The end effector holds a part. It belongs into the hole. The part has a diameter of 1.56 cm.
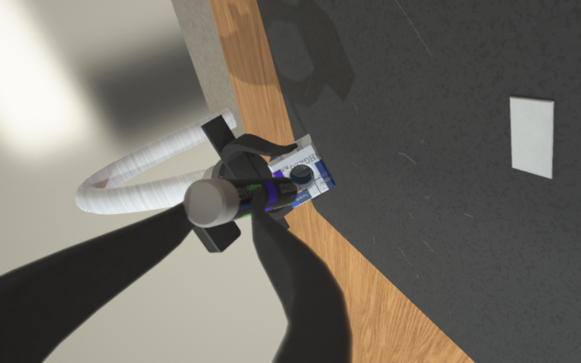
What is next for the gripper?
Swing the part's back end 17 degrees to the right and 13 degrees toward the bottom of the picture, pivoting on its leading end. Move the part 1.7 mm to the right and 1.9 mm toward the top of the picture. Then slide it straight in.
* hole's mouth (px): [301, 177]
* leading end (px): [299, 188]
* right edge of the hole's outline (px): [314, 177]
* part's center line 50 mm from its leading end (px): [271, 193]
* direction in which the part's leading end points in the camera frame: [0.29, -0.02, 0.96]
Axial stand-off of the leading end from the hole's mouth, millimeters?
Can't tell exactly from nearly end-on: about 19 to 44 mm. A look from the side would settle it.
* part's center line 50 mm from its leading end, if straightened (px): [301, 217]
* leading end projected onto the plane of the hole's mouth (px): [299, 179]
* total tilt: 21 degrees
